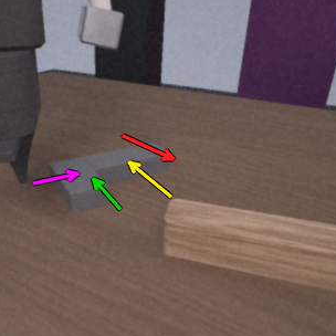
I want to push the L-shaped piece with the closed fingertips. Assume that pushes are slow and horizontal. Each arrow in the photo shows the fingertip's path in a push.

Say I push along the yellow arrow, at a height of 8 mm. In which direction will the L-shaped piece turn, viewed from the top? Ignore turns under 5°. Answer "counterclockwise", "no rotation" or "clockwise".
counterclockwise
